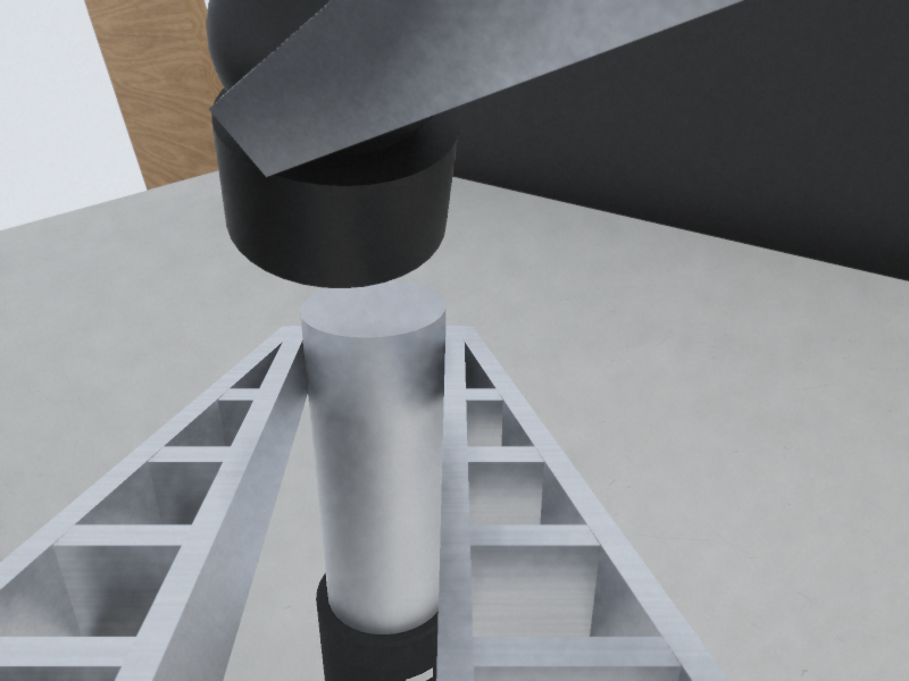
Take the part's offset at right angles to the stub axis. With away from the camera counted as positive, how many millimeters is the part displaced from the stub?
-1.2 mm
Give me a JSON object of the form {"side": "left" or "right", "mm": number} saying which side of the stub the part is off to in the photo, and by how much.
{"side": "left", "mm": 4.7}
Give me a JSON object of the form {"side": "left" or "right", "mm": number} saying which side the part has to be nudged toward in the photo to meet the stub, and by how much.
{"side": "right", "mm": 4.7}
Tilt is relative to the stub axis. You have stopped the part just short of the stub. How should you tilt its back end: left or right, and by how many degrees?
Left, 4°
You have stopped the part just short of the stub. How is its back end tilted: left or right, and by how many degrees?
Right, 4°
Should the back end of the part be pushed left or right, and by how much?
Left, 4°
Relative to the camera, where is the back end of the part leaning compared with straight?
Toward the camera
